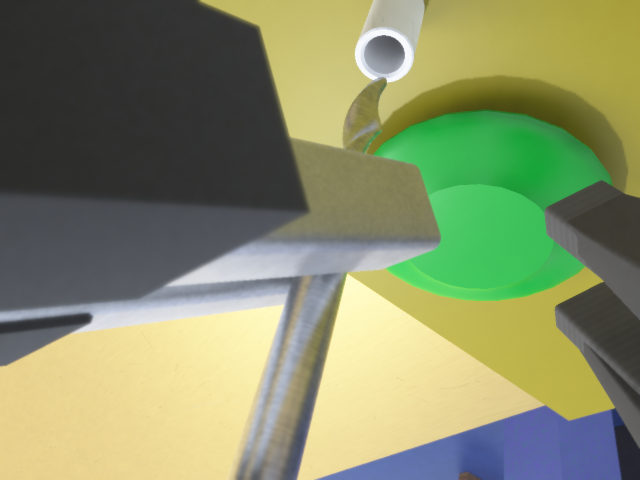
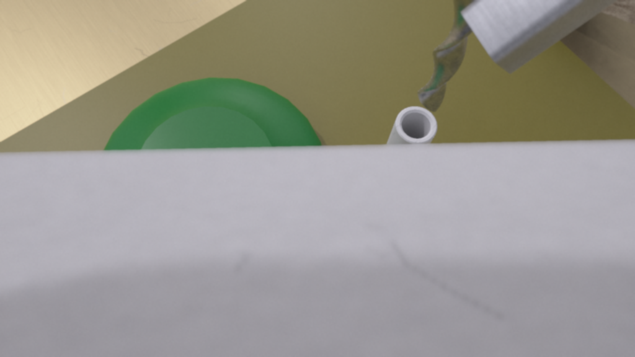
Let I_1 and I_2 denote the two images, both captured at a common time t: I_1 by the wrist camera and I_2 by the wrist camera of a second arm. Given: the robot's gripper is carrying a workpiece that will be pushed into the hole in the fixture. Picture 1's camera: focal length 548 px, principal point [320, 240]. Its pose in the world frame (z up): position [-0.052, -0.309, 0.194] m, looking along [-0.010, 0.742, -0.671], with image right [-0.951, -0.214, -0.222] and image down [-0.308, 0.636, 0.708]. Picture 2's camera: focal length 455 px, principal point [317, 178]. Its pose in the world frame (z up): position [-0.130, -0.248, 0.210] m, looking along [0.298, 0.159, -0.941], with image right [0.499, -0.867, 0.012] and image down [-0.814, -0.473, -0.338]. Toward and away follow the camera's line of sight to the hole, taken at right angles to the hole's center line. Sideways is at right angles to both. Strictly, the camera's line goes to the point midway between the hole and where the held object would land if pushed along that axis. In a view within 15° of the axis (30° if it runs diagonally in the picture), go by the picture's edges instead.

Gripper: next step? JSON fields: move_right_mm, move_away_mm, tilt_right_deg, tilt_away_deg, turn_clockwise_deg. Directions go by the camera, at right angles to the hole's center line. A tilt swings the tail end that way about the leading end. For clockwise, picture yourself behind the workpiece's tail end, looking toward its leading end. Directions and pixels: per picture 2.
{"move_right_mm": 0.0, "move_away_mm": -0.1, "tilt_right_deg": 1, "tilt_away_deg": 0, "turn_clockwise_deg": 0}

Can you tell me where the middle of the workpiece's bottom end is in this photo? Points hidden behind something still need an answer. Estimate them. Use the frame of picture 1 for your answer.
[373, 89]

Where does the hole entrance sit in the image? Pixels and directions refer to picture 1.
[383, 56]

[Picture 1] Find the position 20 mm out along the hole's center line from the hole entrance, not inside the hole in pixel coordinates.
[370, 102]

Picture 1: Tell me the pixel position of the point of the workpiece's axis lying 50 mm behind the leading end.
[323, 264]

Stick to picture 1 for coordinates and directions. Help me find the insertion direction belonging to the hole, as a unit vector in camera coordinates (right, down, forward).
[0.22, -0.71, 0.67]

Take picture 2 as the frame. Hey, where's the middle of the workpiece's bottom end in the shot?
[427, 102]

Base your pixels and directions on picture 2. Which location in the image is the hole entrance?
[416, 124]

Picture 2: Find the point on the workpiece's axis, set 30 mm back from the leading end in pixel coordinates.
[455, 39]

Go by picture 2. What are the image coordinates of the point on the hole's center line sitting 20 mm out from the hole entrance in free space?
[431, 93]

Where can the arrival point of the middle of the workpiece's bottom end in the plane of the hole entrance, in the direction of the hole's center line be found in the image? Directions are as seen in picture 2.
[416, 124]

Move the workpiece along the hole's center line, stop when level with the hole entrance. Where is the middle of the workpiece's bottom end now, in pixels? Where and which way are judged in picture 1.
[383, 56]

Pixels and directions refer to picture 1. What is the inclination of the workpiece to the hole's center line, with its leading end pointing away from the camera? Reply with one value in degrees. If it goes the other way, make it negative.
-1
